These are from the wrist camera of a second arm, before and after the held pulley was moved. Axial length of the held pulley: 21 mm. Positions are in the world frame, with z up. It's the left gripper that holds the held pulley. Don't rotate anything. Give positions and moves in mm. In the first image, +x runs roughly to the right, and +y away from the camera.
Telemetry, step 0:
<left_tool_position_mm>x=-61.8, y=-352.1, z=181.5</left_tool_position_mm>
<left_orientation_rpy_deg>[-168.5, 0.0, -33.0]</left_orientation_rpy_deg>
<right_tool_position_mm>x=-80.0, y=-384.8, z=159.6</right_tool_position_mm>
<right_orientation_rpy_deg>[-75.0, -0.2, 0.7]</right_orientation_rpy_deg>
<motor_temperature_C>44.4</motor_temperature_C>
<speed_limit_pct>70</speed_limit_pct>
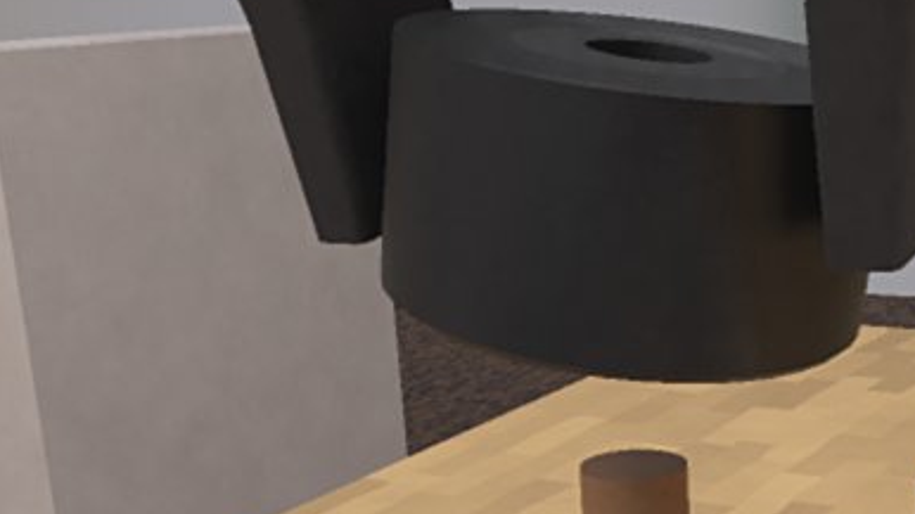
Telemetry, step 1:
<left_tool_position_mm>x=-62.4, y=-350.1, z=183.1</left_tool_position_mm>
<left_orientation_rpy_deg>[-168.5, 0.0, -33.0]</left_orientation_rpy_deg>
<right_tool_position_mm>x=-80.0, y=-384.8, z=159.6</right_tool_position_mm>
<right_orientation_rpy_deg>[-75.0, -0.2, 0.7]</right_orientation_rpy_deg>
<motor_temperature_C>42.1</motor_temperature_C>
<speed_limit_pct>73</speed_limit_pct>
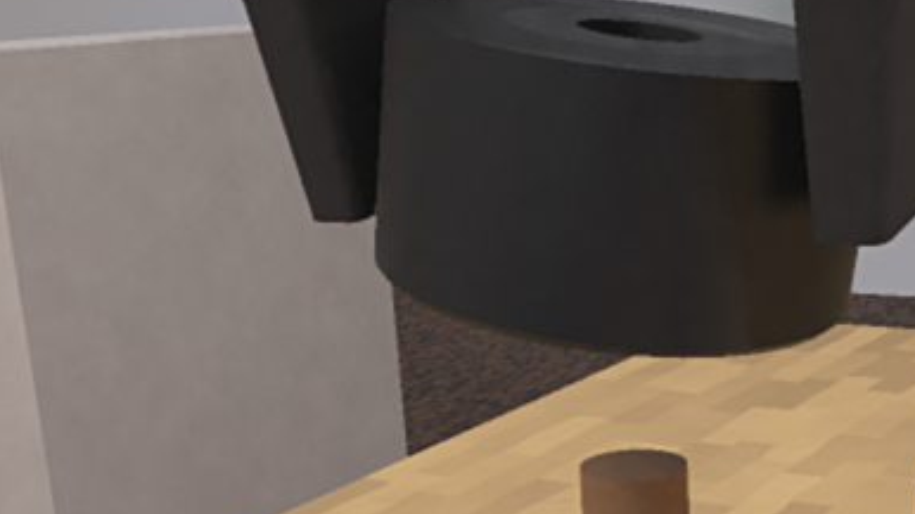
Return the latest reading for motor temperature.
42.1 C
